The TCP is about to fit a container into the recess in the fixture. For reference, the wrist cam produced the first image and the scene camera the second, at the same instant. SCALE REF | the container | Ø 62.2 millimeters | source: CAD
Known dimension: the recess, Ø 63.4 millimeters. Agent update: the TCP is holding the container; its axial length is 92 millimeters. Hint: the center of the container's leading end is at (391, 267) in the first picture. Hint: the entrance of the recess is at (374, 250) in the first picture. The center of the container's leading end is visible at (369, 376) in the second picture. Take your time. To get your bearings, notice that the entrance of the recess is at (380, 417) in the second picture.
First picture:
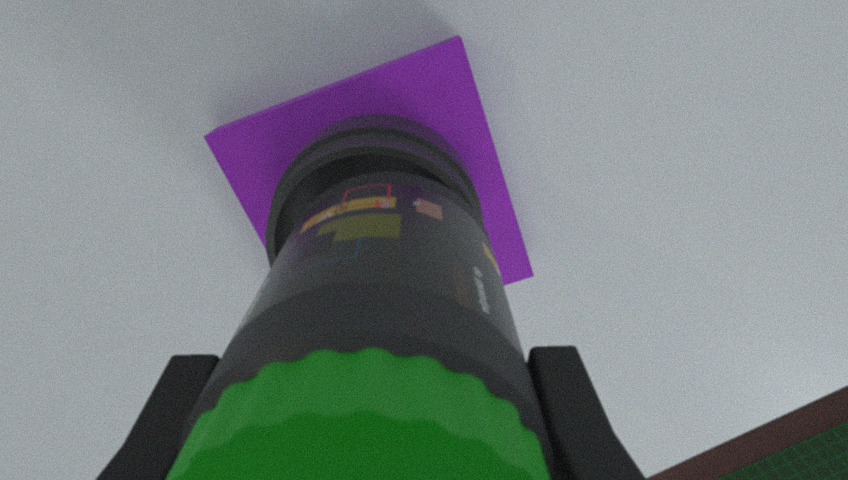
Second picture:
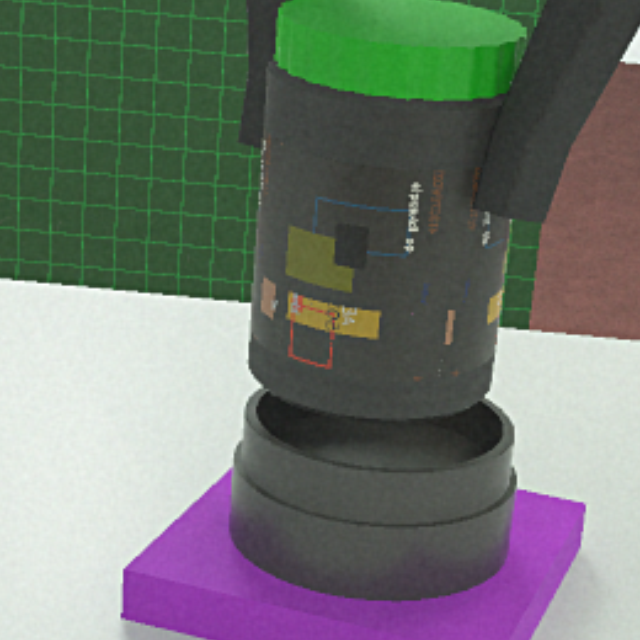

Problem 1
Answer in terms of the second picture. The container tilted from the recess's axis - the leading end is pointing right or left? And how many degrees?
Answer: 0 degrees

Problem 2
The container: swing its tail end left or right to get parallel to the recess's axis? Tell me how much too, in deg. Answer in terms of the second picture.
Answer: 0 degrees

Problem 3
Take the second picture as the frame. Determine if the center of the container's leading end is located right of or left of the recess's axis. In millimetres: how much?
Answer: 3.7 mm left

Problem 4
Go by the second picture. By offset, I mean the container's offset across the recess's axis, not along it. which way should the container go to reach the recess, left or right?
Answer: right

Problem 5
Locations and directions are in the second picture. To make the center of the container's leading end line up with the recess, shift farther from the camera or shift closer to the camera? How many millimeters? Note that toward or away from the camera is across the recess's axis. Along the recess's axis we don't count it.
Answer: 4.4 mm closer

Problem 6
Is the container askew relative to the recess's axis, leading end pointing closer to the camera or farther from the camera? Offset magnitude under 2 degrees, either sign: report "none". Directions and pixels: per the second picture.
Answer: none

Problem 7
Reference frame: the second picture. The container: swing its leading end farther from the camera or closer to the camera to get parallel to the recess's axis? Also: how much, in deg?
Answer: 1 degree closer
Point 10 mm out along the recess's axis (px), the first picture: (372, 265)
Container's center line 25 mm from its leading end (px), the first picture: (386, 312)
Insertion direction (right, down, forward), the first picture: [-0.02, -0.43, 0.90]
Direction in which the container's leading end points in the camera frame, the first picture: [-0.01, -0.42, 0.91]
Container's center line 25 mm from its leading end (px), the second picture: (377, 284)
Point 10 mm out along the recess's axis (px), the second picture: (383, 380)
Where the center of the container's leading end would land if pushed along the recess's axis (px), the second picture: (366, 409)
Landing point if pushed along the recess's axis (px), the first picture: (392, 254)
